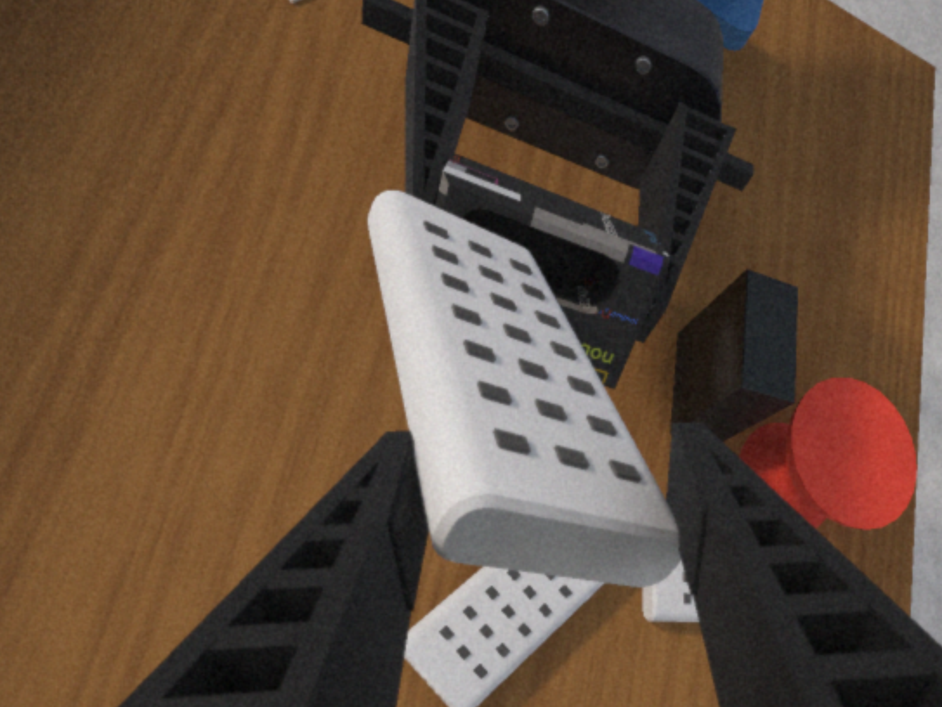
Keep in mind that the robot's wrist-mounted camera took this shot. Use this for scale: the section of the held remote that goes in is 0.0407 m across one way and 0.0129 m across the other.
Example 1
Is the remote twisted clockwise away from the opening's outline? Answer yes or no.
Yes
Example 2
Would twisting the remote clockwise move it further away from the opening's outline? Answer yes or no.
Yes
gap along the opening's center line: 8.9 mm
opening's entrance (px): (538, 264)
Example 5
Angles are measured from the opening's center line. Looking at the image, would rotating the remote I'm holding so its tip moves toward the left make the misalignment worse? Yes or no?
Yes
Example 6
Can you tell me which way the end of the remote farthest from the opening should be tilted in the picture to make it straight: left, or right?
Left
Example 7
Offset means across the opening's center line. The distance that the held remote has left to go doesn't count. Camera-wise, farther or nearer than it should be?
Nearer
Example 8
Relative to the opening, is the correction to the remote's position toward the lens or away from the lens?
Away from the lens
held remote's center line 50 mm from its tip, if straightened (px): (430, 320)
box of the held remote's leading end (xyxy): [373, 196, 527, 284]
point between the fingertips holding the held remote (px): (549, 469)
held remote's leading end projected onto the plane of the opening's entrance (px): (458, 233)
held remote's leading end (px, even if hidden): (455, 243)
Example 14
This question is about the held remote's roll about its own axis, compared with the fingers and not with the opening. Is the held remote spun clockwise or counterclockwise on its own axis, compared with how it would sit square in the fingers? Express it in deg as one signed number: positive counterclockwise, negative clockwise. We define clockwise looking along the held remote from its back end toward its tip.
-30
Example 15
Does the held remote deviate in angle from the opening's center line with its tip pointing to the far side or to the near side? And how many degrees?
near side, 6 deg
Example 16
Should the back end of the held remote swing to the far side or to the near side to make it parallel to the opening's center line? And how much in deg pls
near side, 6 deg
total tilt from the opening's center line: 16 deg
